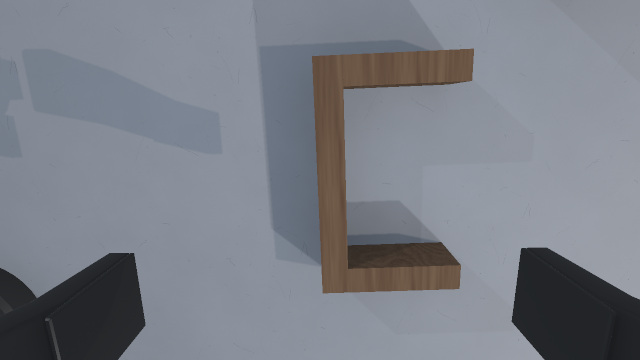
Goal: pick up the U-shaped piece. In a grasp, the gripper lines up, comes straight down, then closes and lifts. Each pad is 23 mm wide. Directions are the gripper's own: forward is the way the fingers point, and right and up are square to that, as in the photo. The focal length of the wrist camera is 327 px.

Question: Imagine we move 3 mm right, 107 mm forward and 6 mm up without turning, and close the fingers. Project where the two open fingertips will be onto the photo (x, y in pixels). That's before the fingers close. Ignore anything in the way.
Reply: [241, 183] and [419, 180]

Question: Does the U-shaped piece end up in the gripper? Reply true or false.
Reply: true
